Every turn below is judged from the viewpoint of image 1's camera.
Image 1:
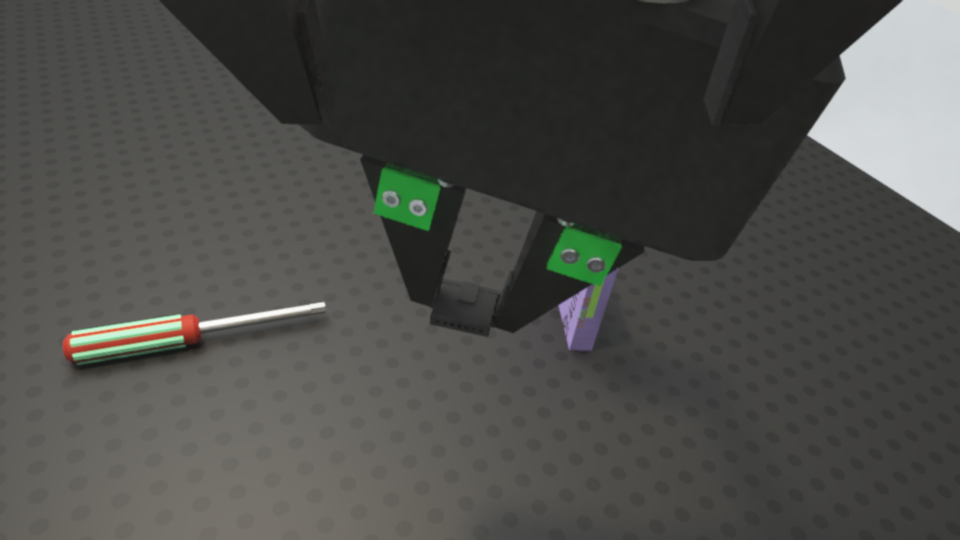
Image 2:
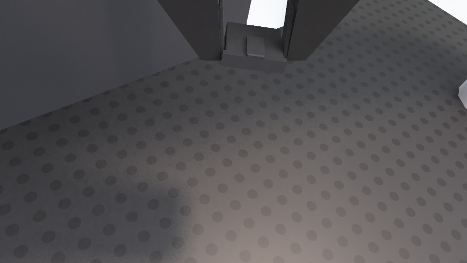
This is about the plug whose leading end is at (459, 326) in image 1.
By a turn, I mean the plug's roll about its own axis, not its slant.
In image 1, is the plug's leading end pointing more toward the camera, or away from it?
Toward
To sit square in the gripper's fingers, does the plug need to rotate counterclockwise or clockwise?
Clockwise
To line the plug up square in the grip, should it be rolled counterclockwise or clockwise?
Clockwise
